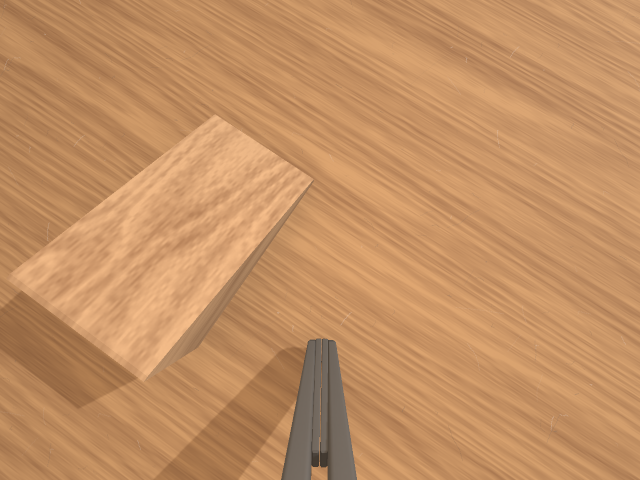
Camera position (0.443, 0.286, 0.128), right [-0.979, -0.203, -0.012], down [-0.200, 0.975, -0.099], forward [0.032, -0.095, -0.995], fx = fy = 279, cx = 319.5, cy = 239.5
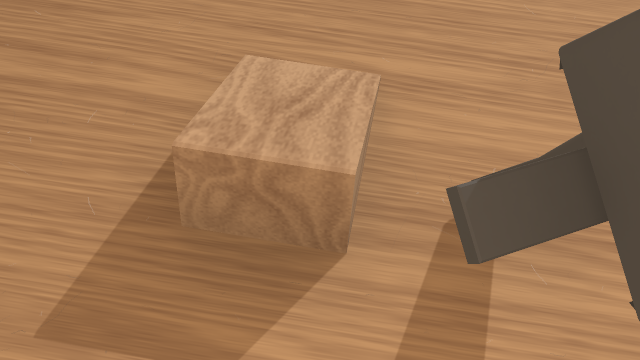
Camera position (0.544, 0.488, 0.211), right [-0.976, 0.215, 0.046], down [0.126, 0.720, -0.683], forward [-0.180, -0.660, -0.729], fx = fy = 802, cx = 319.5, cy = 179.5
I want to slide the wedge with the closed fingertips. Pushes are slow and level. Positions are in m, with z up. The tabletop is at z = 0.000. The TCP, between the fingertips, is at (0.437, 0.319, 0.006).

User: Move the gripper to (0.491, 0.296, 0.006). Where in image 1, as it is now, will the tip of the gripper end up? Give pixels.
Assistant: (212, 268)

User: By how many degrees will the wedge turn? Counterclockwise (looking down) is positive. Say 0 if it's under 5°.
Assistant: 0
